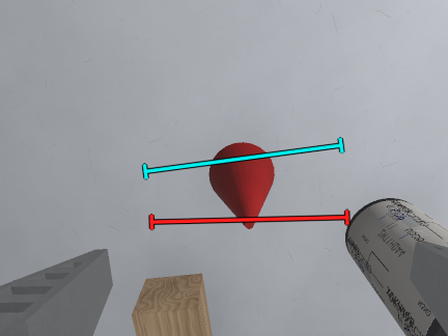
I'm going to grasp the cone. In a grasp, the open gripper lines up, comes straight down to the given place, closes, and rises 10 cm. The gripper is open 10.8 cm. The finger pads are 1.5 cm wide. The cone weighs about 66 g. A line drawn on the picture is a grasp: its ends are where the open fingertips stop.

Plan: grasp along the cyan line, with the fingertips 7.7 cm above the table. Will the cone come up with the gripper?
No
